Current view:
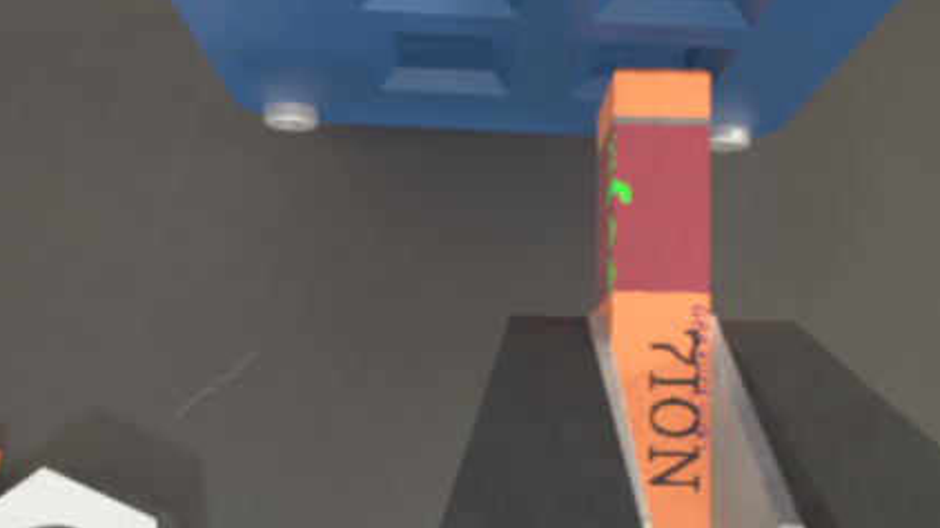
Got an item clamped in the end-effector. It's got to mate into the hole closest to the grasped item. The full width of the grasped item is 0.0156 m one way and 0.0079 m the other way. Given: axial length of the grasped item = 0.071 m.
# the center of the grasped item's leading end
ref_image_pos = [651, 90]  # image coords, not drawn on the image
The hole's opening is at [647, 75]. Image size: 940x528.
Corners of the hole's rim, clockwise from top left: [606, 48], [711, 53], [684, 99], [590, 95]
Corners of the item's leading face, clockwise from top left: [619, 68], [703, 70], [679, 110], [604, 108]
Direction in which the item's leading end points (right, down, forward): [0.02, -0.99, 0.14]
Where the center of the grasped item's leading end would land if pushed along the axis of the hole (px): [651, 69]
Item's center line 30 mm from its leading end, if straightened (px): [639, 433]
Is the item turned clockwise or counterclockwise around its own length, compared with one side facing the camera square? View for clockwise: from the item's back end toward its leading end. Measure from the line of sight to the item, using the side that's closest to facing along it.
Clockwise
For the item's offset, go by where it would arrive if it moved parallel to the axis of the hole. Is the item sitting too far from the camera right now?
No
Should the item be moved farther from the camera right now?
Yes
